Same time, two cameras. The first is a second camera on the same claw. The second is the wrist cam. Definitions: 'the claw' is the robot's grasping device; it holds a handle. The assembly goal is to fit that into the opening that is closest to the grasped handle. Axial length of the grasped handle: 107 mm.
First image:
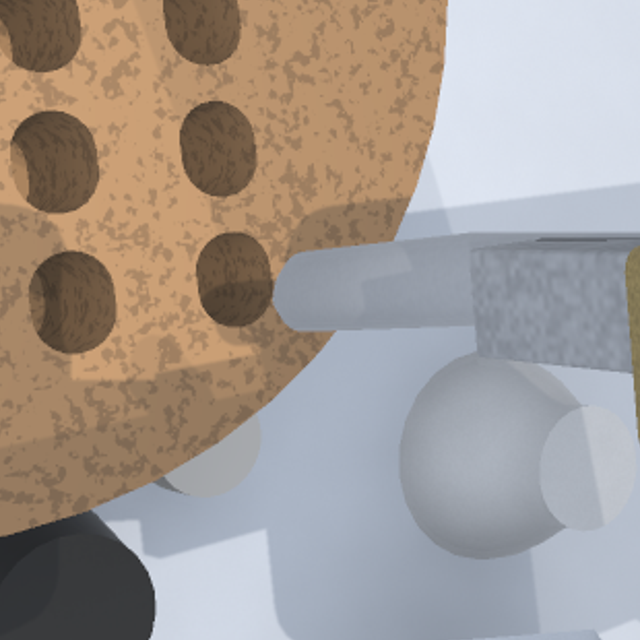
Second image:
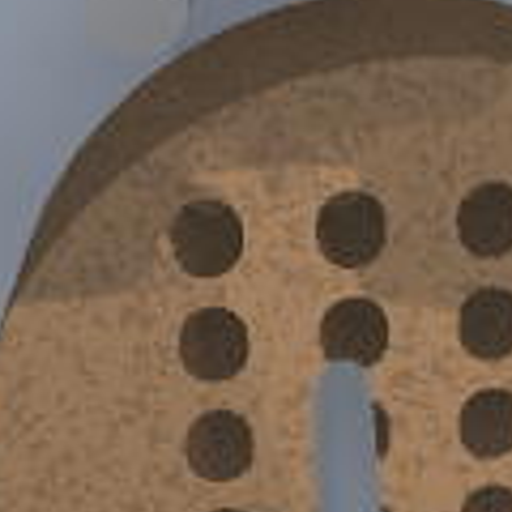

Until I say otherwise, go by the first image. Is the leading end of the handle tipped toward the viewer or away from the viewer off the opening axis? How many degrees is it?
3 deg toward
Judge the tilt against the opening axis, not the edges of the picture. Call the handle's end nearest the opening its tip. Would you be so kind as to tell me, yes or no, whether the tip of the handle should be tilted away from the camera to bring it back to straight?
Yes
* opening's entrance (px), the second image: (351,229)
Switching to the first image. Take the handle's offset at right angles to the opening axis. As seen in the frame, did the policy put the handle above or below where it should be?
Above
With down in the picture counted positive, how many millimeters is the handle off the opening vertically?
-1.2 mm
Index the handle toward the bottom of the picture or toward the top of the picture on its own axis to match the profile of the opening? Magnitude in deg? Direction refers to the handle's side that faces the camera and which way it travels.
20 deg down
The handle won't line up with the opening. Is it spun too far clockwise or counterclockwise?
It's spun 20° too far clockwise.
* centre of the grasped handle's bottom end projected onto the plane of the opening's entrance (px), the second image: (315,232)
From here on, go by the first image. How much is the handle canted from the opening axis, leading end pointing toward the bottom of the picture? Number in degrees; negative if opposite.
2
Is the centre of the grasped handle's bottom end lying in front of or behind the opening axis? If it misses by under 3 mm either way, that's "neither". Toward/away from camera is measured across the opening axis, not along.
behind
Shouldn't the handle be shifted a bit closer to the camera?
Yes
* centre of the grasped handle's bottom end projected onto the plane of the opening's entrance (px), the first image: (116,294)
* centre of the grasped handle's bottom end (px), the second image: (340,377)
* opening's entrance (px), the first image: (73,302)
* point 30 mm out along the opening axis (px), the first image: (146,302)
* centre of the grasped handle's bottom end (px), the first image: (289,292)
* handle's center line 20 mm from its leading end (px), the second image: (344,447)
